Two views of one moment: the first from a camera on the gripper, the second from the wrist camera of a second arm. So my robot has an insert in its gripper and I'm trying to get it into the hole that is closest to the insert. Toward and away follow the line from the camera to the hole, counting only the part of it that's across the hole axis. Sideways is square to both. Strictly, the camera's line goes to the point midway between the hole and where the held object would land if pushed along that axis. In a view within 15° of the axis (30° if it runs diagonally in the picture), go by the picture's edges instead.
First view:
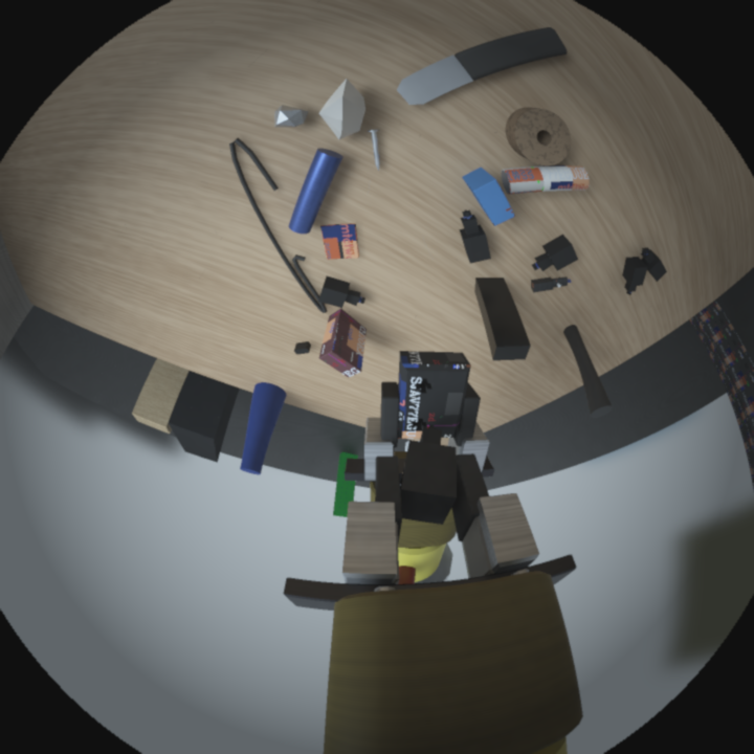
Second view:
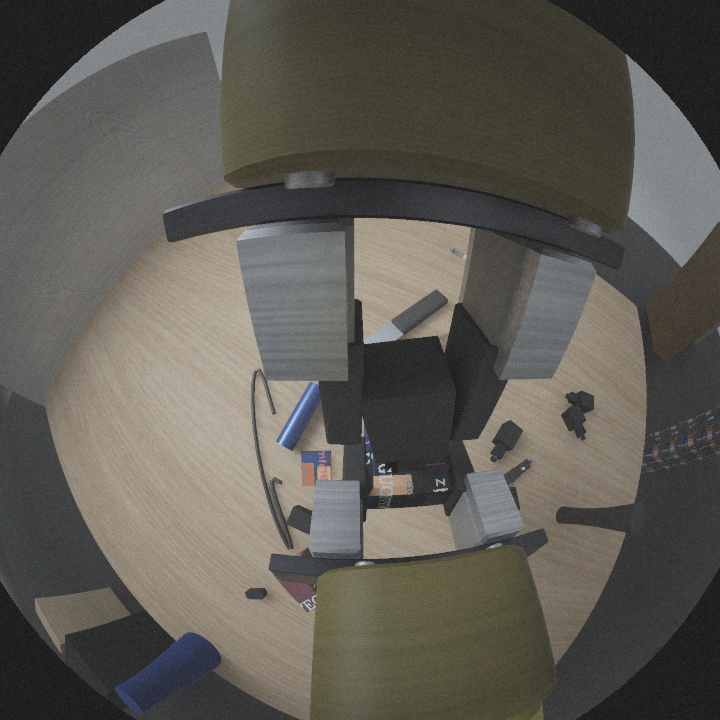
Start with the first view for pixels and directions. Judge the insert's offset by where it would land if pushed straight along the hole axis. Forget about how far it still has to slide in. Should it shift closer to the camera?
Yes
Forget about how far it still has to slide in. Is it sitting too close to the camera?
No
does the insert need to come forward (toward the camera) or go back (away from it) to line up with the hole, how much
forward, 3 mm
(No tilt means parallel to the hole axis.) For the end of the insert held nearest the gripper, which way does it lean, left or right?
left
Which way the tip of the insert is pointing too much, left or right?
It points too much to the right.
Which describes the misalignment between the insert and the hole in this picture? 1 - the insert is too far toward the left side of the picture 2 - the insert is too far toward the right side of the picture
2
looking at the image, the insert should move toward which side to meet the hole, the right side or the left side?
the left side
